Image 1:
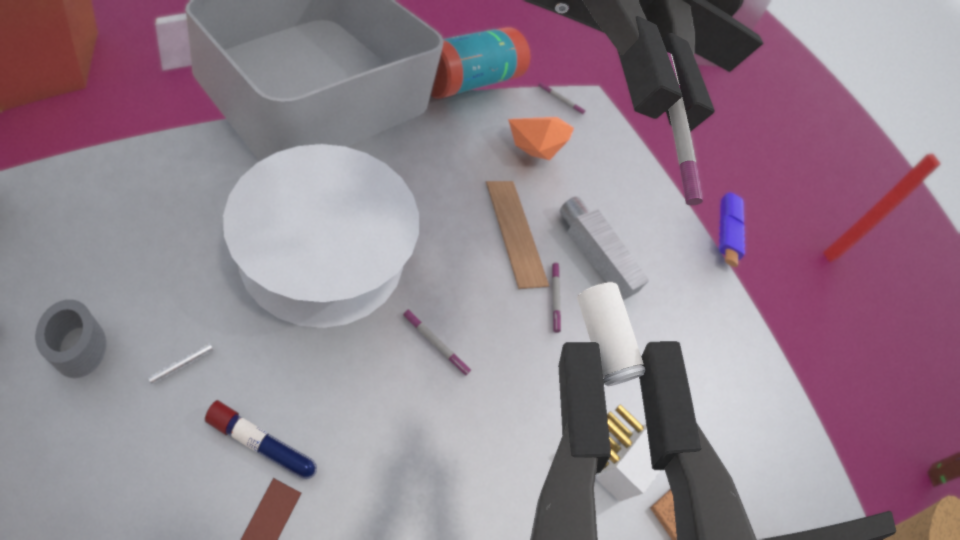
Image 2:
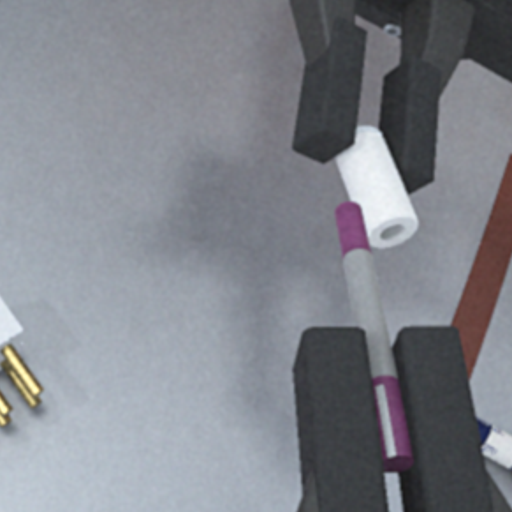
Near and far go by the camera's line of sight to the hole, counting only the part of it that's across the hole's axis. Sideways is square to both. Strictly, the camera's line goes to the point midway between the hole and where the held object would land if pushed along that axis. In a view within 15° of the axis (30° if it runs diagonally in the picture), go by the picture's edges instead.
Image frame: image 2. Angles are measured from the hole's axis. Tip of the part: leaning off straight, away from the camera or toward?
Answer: Away
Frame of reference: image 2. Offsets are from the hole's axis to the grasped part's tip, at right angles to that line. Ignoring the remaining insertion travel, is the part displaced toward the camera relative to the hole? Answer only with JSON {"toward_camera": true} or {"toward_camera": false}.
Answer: {"toward_camera": true}
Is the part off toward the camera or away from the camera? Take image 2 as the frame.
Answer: toward the camera
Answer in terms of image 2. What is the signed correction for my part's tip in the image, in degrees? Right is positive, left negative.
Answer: -5.8°
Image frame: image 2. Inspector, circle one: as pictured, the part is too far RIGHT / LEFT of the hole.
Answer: Left
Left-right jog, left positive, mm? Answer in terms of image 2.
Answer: -6 mm
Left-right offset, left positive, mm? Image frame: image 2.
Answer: 6 mm
